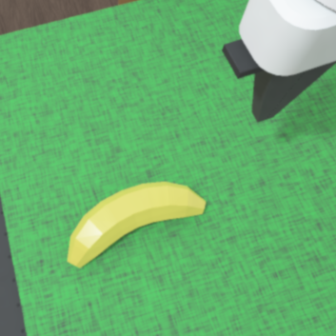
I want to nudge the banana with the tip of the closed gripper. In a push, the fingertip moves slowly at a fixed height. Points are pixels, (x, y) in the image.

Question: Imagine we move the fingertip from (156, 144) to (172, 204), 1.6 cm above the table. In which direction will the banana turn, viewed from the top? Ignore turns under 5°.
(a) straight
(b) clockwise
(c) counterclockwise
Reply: b
